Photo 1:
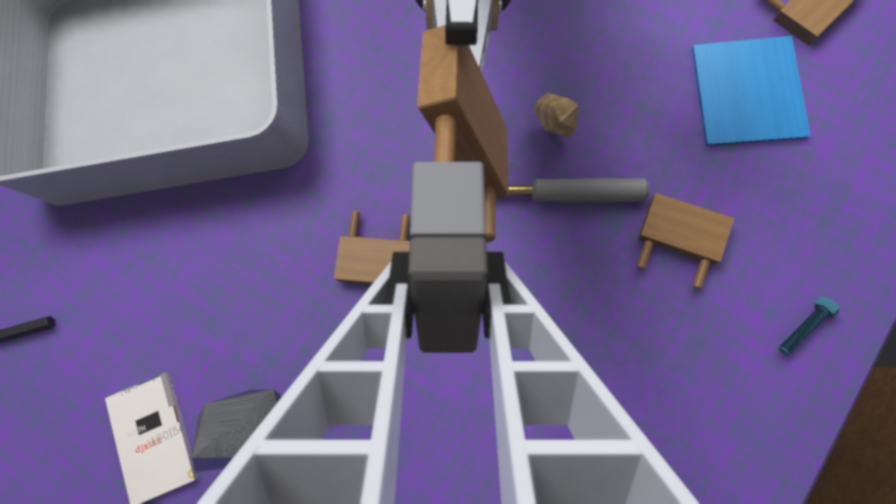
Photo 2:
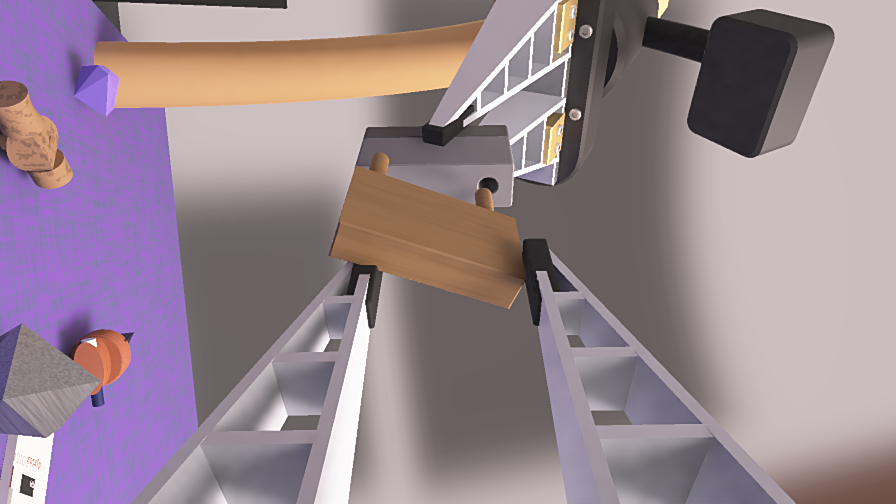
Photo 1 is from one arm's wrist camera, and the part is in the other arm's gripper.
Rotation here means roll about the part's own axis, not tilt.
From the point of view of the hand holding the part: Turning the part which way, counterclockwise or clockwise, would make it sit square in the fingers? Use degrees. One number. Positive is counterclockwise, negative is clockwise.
+22.0
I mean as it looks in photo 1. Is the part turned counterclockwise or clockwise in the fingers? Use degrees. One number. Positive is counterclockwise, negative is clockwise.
+22.0
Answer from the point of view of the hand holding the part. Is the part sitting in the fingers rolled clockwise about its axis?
yes
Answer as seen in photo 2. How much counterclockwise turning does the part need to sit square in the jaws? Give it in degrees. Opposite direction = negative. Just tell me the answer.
+22.0
